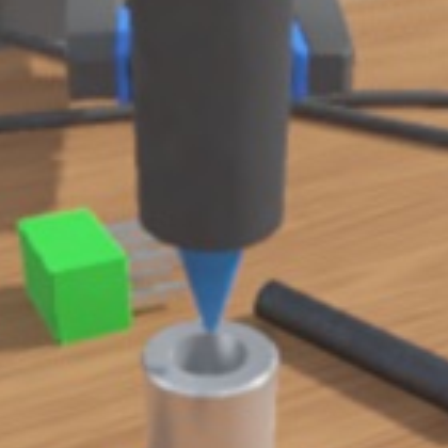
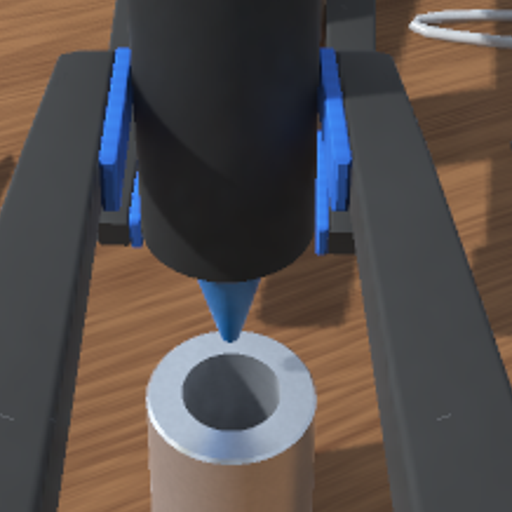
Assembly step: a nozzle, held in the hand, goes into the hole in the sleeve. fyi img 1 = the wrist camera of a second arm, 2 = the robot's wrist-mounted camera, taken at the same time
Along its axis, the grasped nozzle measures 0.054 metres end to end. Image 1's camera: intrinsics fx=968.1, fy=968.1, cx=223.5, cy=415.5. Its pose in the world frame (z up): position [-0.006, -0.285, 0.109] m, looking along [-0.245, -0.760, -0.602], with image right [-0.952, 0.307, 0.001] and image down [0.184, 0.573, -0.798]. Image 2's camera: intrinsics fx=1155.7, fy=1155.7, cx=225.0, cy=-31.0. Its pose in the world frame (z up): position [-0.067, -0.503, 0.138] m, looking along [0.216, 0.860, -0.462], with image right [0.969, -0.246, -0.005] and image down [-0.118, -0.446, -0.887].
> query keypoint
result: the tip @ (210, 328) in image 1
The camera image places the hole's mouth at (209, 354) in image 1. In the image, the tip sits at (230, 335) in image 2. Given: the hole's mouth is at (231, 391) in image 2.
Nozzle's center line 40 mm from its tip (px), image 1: (211, 49)
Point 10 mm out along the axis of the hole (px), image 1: (208, 297)
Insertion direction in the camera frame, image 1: [0.00, 0.80, 0.60]
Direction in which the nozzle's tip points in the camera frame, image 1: [-0.01, 0.80, 0.60]
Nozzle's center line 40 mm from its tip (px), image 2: (225, 58)
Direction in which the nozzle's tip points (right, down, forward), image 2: [0.02, 0.88, 0.47]
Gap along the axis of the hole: 6 mm
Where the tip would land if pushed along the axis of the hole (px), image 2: (230, 373)
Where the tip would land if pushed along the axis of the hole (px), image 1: (210, 364)
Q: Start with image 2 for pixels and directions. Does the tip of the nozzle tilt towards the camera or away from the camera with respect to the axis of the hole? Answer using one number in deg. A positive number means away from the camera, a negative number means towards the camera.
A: 0
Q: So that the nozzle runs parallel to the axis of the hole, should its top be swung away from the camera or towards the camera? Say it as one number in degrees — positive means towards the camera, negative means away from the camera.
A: 0
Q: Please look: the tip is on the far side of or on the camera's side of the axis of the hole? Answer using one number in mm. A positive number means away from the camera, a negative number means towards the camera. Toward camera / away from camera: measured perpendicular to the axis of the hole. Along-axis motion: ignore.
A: 3
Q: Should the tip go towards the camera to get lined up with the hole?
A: Yes
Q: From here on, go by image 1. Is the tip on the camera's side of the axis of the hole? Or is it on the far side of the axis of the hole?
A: Camera's side
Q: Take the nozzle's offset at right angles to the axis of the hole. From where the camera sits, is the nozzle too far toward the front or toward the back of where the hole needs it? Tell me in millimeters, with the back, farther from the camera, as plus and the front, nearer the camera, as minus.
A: -3 mm
